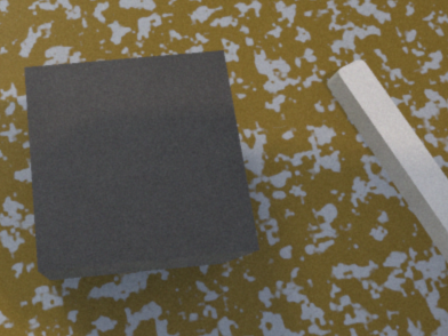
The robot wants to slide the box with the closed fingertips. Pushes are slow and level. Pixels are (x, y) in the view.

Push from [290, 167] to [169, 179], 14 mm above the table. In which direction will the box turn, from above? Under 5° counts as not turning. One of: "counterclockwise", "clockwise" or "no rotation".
no rotation
